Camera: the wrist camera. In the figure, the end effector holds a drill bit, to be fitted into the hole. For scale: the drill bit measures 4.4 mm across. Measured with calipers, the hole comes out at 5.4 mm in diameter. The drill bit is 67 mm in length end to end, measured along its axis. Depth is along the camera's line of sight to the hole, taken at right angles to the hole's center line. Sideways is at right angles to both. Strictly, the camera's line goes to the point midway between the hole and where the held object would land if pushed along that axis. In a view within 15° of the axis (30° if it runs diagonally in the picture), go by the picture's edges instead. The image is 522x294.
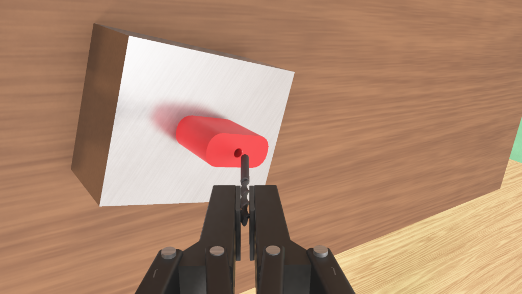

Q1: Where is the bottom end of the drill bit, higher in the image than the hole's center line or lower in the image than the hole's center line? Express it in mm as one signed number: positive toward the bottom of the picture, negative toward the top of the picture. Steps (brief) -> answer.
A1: Leading end at (244, 157), hole at (238, 153)
Gap along the axis ≈ 7.4 mm
Pushed straight in, it lands at (237, 153)
Its miss has a component of 0.5 px toward the bottom of the picture
Scale that way ≈ 1.78 px/mm
Offset = 0.5 / 1.78 = 0.3 mm
Final answer: 0.3

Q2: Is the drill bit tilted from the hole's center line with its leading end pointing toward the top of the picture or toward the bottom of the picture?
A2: up

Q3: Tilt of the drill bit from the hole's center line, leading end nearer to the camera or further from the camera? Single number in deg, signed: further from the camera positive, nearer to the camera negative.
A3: 29
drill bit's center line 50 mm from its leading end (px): (245, 201)
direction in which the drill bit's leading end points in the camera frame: [-0.03, -0.37, 0.93]
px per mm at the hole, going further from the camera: 1.3
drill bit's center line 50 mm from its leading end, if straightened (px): (305, 194)
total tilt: 35 degrees
